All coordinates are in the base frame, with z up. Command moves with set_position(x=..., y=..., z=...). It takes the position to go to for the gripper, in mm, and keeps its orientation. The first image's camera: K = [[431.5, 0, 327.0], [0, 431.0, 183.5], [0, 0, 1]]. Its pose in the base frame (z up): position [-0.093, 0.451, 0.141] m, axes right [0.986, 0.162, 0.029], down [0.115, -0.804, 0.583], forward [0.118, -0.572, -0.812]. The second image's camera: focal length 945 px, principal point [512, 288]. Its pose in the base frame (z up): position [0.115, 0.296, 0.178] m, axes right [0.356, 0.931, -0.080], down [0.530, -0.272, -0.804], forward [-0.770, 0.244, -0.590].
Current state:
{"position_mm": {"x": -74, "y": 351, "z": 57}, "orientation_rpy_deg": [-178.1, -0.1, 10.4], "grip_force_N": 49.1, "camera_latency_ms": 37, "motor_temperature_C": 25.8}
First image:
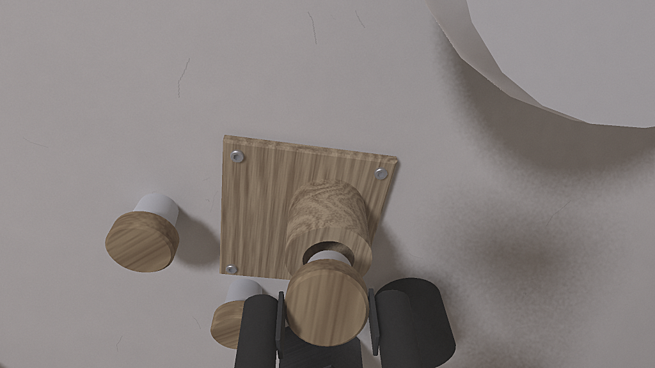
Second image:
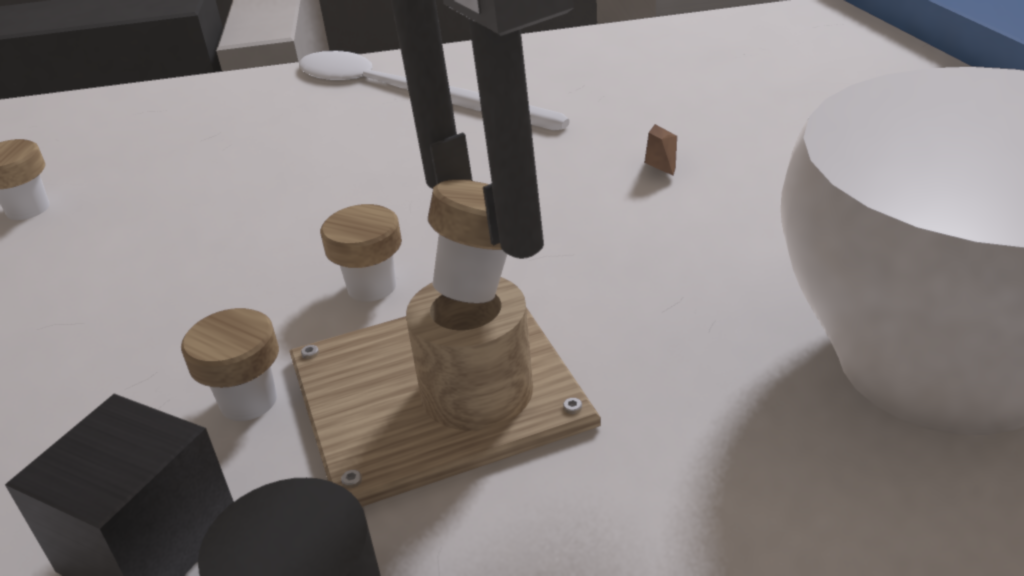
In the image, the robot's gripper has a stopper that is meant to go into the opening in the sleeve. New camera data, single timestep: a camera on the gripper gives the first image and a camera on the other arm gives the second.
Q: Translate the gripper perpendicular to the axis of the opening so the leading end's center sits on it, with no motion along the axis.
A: set_position(x=-74, y=351, z=57)
